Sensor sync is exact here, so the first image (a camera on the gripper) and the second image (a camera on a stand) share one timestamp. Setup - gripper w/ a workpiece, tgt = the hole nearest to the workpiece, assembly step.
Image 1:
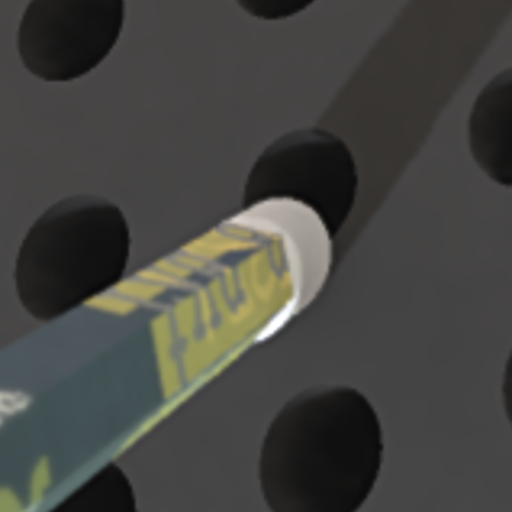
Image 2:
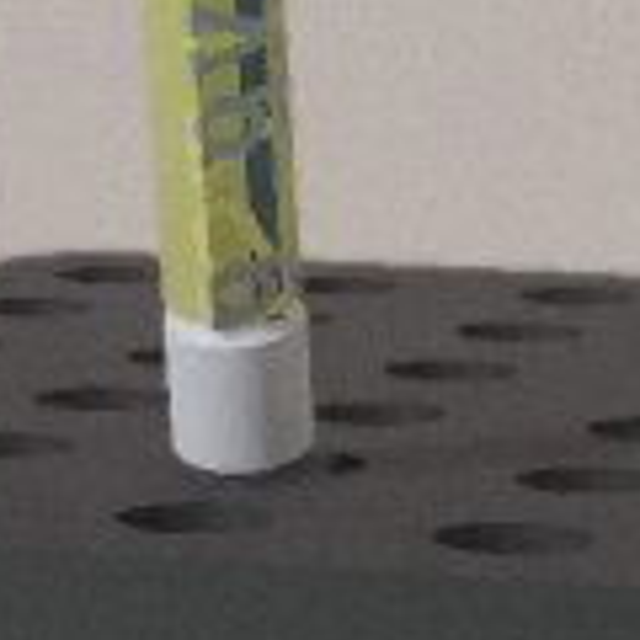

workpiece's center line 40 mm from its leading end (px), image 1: (50, 412)
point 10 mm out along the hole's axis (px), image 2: (292, 285)
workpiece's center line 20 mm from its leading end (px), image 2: (221, 122)
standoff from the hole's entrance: 1.0 mm
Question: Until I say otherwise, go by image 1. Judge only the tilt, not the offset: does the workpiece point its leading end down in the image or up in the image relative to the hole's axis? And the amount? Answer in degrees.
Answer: up, 14°
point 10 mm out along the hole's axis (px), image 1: (249, 165)
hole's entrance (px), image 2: (291, 462)
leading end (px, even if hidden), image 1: (280, 254)
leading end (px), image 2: (244, 455)
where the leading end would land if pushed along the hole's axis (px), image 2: (244, 473)
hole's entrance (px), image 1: (299, 190)
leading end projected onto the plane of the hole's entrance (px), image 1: (285, 256)
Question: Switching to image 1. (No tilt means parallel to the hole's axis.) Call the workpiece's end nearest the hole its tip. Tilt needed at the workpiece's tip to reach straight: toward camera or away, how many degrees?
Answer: Toward, 12°
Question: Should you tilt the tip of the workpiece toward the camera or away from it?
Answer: toward
